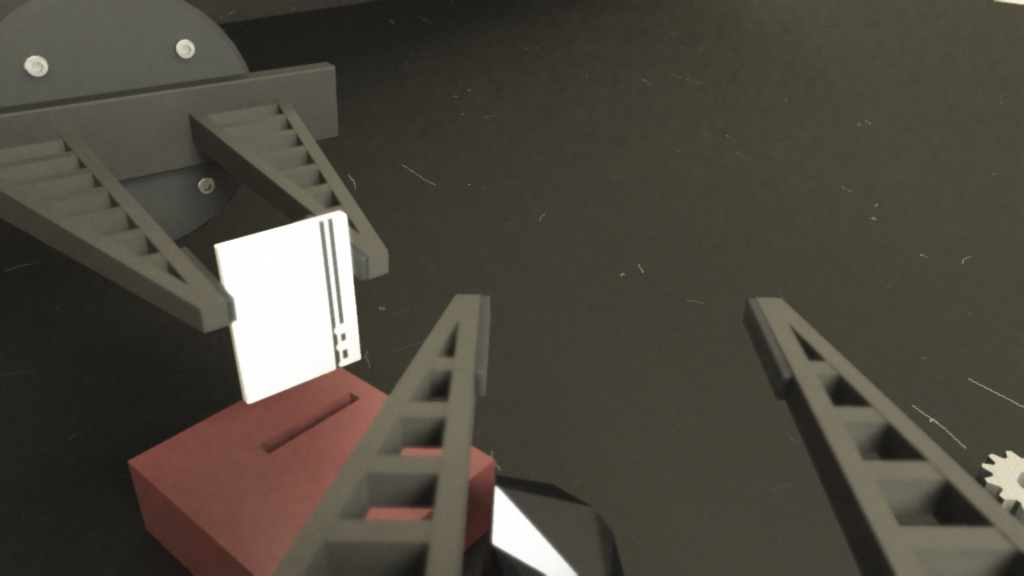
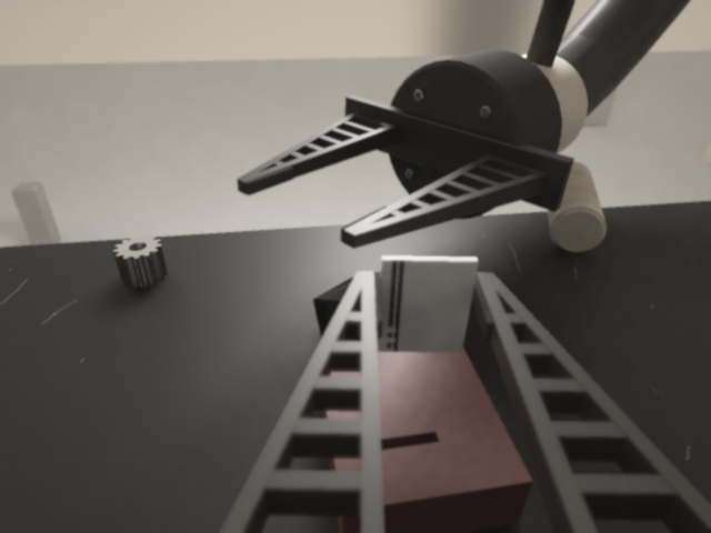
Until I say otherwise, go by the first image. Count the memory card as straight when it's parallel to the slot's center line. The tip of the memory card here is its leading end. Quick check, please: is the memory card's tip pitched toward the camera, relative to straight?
Yes
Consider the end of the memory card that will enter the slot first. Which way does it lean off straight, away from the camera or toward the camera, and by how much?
Toward the camera, 3°
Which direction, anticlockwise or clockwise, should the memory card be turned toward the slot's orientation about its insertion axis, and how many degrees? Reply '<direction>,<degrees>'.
anticlockwise,11
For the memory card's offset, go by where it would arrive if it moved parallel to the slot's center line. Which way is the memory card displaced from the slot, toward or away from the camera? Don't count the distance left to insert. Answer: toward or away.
toward
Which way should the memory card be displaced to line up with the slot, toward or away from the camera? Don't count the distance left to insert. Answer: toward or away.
away
